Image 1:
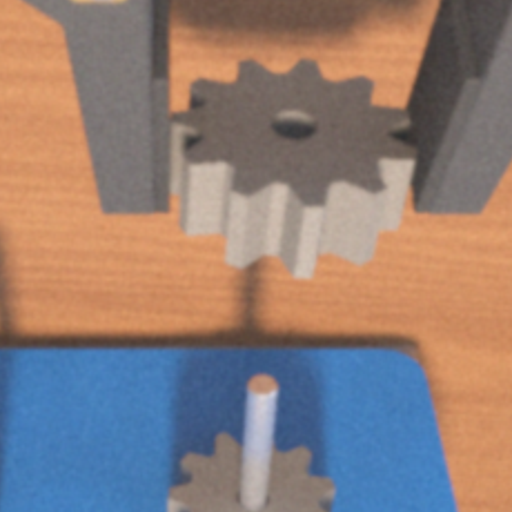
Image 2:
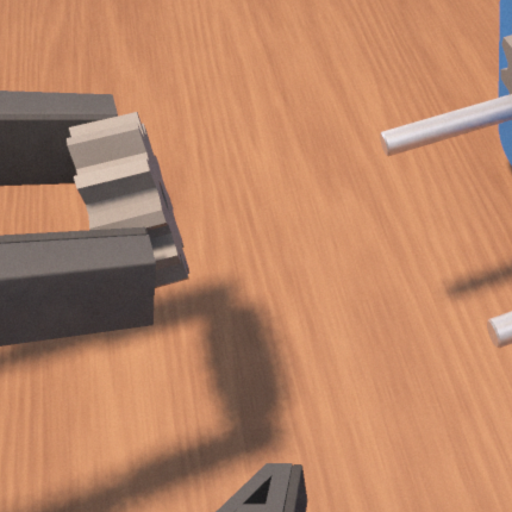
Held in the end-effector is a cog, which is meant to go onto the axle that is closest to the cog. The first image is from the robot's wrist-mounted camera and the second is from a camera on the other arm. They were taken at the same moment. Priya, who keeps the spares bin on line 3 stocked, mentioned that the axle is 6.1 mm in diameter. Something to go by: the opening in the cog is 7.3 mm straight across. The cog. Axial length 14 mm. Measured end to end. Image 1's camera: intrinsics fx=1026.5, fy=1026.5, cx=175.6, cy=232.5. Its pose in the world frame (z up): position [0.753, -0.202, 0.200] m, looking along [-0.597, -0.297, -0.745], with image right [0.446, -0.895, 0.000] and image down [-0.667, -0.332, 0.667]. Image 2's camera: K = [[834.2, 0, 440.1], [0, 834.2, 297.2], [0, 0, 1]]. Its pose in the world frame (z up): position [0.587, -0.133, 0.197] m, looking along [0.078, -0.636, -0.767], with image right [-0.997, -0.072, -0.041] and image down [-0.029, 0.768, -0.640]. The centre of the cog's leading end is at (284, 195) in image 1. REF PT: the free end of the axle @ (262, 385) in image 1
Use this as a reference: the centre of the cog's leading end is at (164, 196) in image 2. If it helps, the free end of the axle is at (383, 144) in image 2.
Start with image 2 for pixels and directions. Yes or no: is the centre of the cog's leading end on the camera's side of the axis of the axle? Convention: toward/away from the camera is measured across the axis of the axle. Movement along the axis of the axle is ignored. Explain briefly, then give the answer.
Image 2: leading end at (164, 196), axle at (383, 144)
Image 1: leading end at (284, 195), axle at (262, 385)
Let g be the gap along the axis, d the offset away from image 2's camera, and s the offset downward in image 2
s ≈ -2.6 mm
In image 2 it looks 50.7 mm out along the axis: 0.98 g + 0.21 d = 50.7
In image 1 it looks 0.8 mm across the axis (right is positive): 0.68 d - 0.74 s = 0.8
Solving: g = 52.1 mm, d = -1.7 mm
So: yes

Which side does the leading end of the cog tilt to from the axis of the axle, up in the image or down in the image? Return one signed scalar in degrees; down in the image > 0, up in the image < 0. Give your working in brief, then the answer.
Leading end at (164, 196)
10 mm back along its center line: (119, 208)
If it were straight, that would be at (119, 210)
The difference has a component of 1.6 px up in the image
At about 4.6 px/mm, that's 1.6 / 4.6 = 0.3 mm
Its rear end leans asin(0.3 / 10) = 2° that way, so its leading end points down in the image
So: 2

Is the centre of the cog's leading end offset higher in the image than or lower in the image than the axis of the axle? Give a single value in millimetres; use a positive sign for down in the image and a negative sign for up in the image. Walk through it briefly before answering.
Leading end at (164, 196), axle at (383, 144)
Gap along the axis ≈ 52.2 mm
Pushed straight on, it lands at (381, 133)
Its miss has a component of 11.2 px up in the image
Scale that way ≈ 4.25 px/mm
Offset = 11.2 / 4.25 = 2.6 mm
So: -2.6
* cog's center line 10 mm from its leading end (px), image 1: (290, 147)
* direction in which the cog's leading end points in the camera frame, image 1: [-0.03, 0.73, 0.68]
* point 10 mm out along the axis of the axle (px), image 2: (344, 156)
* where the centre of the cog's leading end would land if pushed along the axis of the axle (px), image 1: (265, 397)

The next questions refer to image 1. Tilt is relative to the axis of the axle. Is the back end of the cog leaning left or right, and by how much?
Right, 2°

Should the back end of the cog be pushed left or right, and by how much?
Left, 2°
